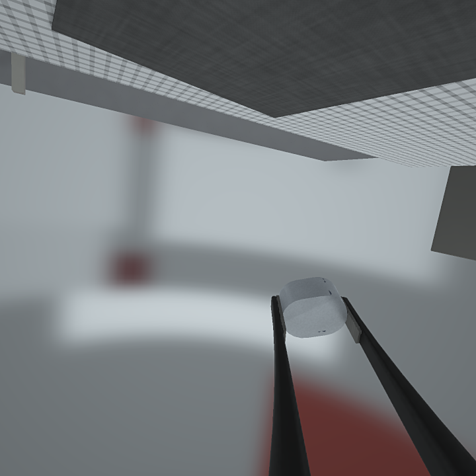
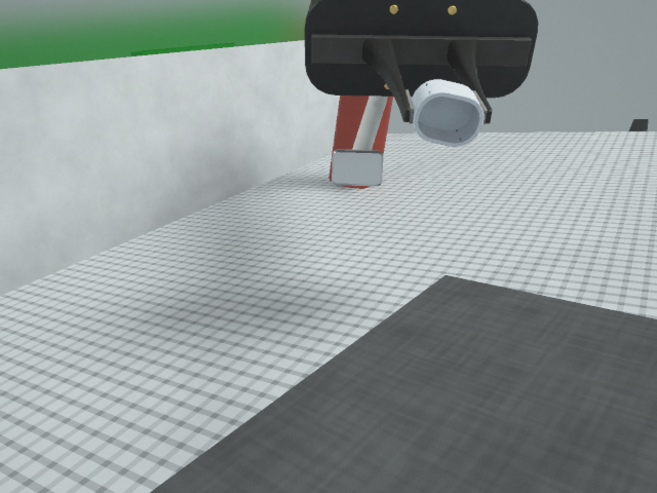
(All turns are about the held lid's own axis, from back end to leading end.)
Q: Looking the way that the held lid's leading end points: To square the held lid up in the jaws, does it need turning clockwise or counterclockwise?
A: Clockwise

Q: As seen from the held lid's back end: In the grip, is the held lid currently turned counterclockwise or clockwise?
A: Counterclockwise
